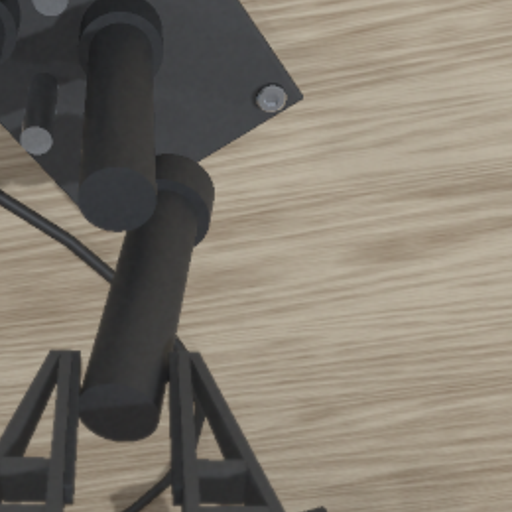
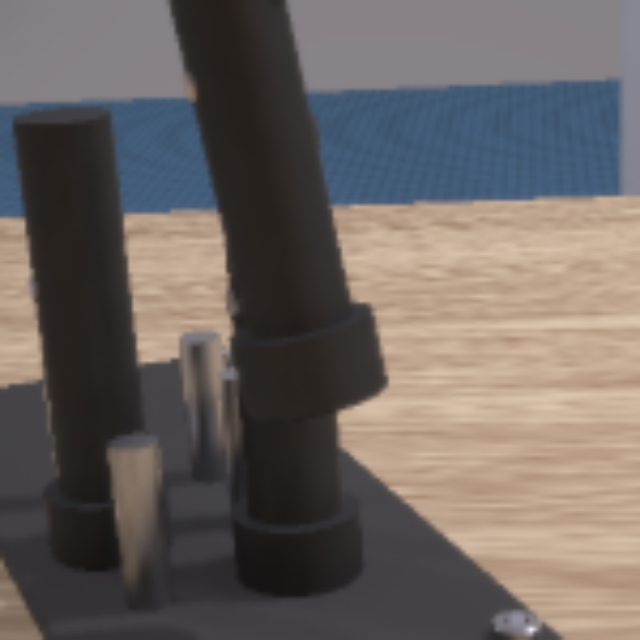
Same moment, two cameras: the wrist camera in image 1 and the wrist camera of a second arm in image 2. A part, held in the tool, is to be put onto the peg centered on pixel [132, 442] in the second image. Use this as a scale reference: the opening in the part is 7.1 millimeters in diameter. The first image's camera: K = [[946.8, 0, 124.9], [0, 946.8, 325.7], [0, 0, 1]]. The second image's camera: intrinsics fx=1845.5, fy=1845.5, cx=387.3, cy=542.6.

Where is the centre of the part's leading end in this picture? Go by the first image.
(171, 190)
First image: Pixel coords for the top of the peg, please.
(36, 140)
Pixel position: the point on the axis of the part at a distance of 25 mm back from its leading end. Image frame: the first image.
(153, 265)
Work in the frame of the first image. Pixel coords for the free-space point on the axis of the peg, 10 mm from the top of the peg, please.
(32, 167)
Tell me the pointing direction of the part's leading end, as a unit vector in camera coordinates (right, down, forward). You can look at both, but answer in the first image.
[0.17, -0.66, 0.73]
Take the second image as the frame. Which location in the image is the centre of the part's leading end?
(317, 398)
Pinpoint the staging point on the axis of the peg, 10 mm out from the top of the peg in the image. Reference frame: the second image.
(124, 369)
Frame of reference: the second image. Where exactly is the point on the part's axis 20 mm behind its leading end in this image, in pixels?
(281, 239)
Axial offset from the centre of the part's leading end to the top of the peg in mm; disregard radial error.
9 mm
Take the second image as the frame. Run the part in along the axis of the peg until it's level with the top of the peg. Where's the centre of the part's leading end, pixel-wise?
(322, 467)
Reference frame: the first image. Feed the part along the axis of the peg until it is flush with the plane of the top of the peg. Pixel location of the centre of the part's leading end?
(170, 166)
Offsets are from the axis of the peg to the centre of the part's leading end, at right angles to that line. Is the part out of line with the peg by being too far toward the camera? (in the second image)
Yes
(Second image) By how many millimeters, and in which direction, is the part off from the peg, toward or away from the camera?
16 mm toward the camera
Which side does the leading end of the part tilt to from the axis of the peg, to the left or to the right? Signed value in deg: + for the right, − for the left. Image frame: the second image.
8
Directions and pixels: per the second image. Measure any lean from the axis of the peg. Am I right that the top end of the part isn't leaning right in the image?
Yes
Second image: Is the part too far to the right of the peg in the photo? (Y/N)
Y
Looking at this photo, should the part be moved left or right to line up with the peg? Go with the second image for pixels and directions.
It should be moved left.
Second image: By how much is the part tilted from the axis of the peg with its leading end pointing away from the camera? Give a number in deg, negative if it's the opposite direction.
-4
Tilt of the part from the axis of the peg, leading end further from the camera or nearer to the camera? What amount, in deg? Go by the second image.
nearer, 4 degrees
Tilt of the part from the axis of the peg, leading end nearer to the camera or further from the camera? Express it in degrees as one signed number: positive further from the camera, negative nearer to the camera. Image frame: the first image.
0
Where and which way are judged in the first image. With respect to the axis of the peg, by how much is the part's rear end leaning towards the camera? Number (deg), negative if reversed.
0
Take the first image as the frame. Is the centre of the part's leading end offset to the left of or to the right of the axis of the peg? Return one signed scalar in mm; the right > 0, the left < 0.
28
